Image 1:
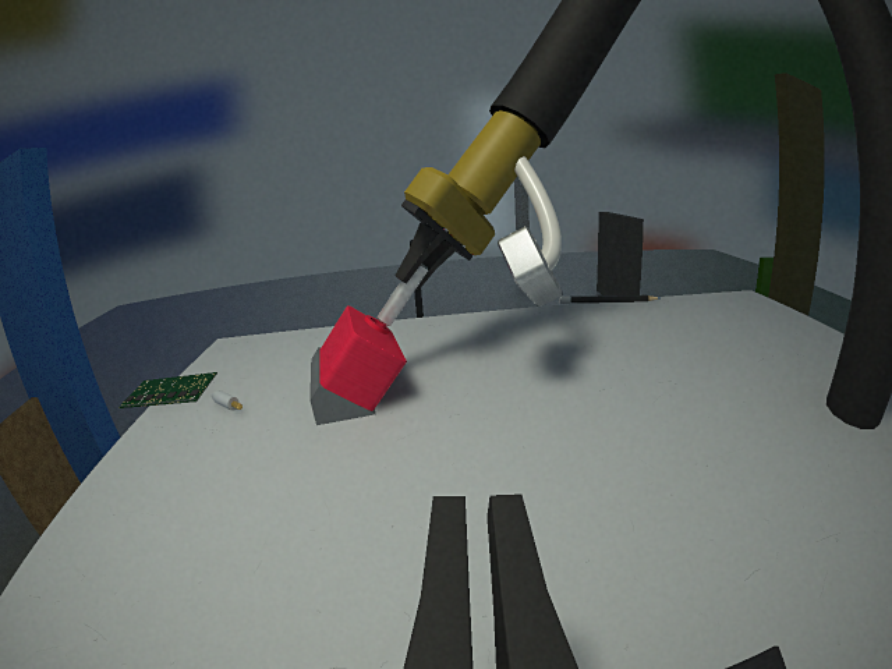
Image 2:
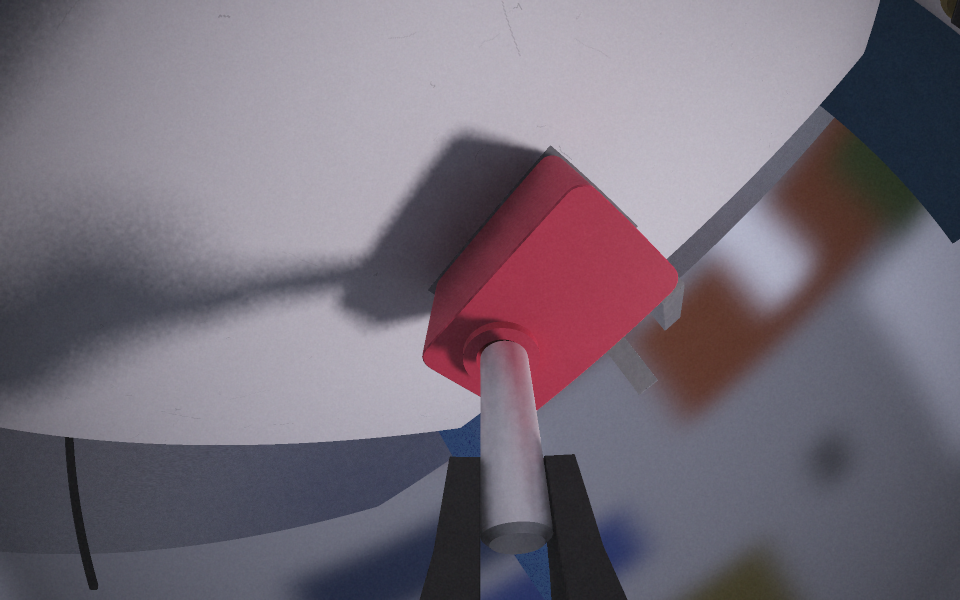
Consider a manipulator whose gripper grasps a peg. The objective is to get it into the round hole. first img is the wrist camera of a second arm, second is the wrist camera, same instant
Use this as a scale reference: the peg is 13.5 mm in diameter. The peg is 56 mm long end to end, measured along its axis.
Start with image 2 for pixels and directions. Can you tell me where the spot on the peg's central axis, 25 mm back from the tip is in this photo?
x=509, y=422

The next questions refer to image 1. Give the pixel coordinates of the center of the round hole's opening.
x=378, y=323

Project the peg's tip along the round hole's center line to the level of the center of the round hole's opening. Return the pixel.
x=381, y=325

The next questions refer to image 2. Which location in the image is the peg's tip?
x=503, y=356

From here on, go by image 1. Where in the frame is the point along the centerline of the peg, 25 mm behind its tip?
x=400, y=296

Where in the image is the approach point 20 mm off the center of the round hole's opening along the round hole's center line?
x=392, y=302

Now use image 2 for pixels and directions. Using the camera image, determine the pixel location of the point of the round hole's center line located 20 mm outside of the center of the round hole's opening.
x=504, y=408

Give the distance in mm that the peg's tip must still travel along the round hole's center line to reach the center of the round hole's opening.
3.1 mm

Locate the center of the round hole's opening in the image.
x=501, y=359

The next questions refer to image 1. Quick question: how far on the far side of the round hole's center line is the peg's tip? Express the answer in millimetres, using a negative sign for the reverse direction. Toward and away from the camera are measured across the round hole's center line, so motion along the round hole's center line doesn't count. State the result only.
-2.5

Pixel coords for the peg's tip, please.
x=383, y=322

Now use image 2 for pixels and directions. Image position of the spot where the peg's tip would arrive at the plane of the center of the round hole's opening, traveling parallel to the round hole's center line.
x=503, y=349

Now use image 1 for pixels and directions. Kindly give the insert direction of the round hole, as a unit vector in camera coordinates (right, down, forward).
[-0.57, 0.81, 0.12]

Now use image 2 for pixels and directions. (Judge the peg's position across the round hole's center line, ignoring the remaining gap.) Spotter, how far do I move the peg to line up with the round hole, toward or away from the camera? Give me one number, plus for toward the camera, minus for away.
-3.7 mm
